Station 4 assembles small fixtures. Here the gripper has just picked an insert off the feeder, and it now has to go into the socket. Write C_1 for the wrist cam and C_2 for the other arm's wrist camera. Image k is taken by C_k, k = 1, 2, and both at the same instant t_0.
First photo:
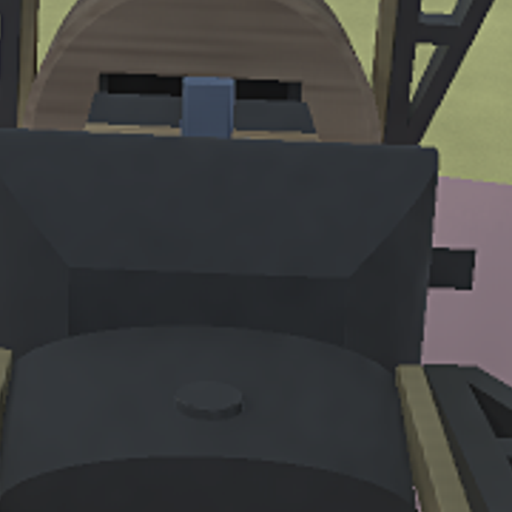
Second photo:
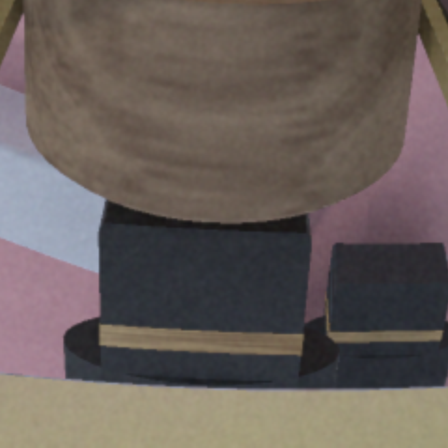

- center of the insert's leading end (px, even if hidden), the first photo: [198, 148]
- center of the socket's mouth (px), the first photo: [198, 129]
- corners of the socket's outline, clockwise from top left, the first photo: [98, 71], [302, 81], [295, 184], [95, 176]
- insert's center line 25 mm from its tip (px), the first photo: [199, 210]
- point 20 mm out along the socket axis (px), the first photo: [198, 172]
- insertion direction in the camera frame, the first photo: [-0.07, -0.23, 0.97]
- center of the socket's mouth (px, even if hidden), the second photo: [210, 136]
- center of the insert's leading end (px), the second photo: [207, 201]
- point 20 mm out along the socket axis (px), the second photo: [203, 264]
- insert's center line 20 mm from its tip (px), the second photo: [202, 319]
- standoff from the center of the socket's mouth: 9.6 mm
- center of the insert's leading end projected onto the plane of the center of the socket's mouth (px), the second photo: [210, 136]
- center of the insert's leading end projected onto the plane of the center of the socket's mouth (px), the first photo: [198, 129]
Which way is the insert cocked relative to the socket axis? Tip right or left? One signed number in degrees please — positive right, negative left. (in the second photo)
0
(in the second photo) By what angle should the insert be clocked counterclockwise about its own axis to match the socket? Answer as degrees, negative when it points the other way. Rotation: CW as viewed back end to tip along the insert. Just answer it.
0
